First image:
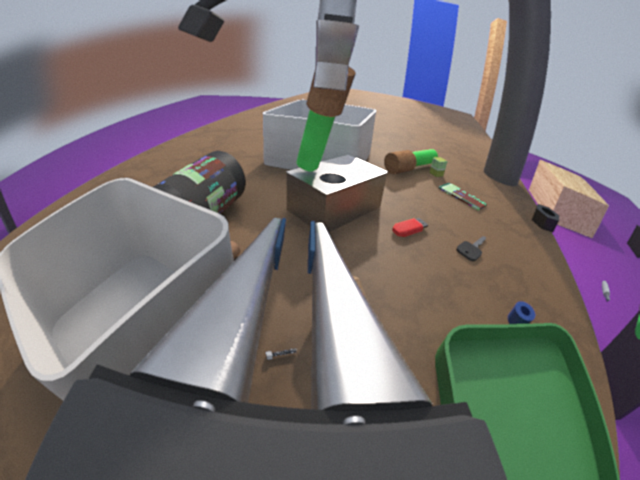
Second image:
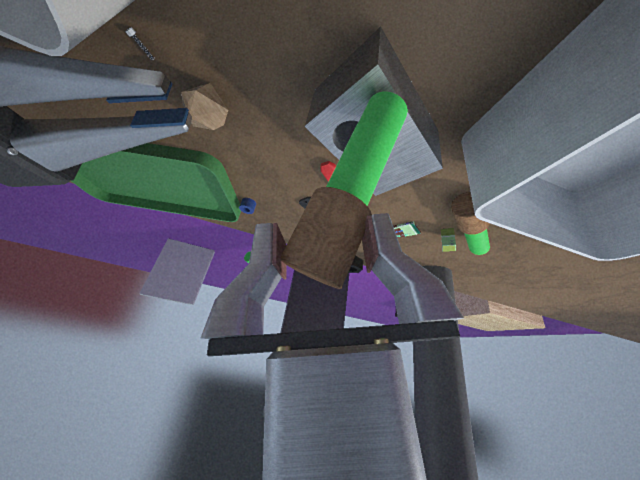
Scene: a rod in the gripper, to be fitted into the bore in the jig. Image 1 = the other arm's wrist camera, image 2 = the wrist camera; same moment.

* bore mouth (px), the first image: (333, 178)
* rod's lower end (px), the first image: (307, 163)
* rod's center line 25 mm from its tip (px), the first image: (313, 143)
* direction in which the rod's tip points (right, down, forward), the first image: [-0.24, 0.58, 0.78]
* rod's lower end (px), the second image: (386, 110)
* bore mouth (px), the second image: (351, 138)
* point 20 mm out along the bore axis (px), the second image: (348, 159)
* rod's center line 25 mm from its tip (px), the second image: (370, 144)
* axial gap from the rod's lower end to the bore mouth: 5.9 mm
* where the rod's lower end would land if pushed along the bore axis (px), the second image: (387, 104)
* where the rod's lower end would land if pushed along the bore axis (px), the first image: (307, 169)
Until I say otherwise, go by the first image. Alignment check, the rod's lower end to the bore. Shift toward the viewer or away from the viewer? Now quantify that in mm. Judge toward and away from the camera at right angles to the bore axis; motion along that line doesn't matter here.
18.1 mm toward
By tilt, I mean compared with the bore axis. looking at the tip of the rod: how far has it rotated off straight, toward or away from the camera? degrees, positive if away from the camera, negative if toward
+17°
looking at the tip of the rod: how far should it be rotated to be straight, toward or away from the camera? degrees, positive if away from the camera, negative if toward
-17°
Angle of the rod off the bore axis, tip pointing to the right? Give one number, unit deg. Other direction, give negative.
-11
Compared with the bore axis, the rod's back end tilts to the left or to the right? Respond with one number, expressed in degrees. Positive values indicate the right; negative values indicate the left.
11
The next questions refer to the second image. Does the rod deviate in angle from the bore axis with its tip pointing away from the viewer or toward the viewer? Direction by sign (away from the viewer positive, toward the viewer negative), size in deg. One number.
-10
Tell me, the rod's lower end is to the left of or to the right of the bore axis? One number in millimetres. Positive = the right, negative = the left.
20.2
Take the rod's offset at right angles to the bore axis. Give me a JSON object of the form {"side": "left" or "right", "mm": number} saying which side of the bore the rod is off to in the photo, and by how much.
{"side": "right", "mm": 20.2}
